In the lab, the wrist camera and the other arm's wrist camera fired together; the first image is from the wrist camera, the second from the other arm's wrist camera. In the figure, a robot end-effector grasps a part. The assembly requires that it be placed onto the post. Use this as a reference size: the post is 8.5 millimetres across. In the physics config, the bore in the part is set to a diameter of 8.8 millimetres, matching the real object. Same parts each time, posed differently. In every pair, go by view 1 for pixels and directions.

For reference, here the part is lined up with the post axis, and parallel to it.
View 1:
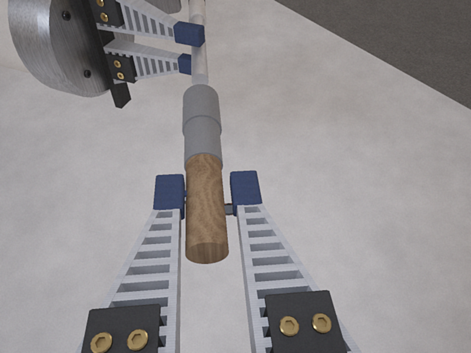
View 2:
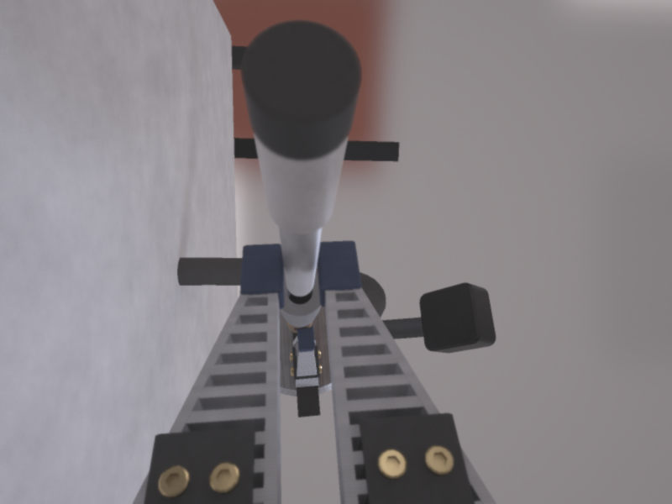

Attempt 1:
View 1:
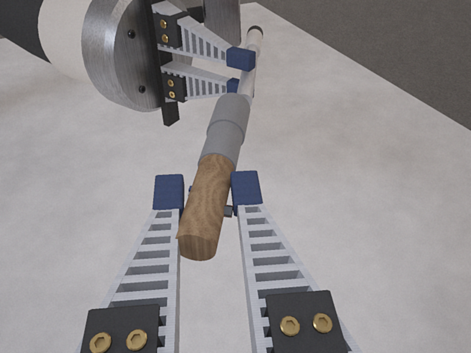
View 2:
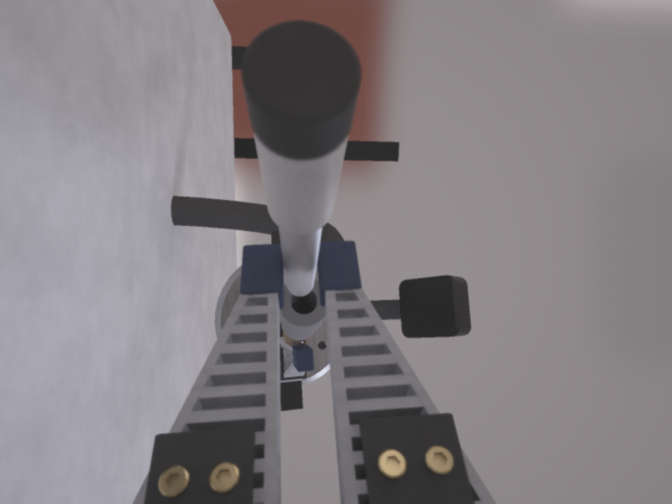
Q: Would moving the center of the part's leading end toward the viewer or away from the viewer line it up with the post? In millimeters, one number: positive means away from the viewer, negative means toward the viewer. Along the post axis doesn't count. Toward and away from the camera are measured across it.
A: 0
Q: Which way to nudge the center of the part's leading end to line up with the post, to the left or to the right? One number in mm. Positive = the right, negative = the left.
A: +4
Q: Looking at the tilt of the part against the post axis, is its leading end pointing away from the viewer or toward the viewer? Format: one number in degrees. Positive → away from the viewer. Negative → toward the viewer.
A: -2
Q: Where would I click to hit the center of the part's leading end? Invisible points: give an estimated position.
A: (233, 108)
